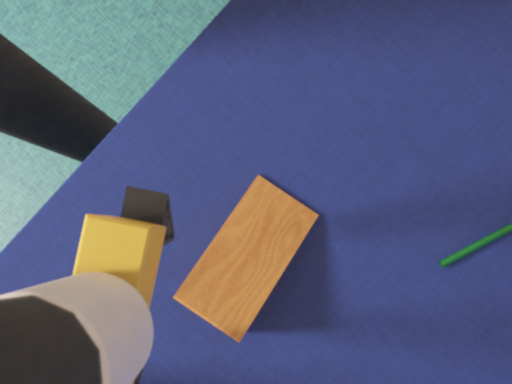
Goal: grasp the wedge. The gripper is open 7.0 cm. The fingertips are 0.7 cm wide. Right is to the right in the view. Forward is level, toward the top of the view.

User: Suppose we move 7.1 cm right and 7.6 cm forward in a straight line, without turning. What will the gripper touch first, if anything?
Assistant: Nothing
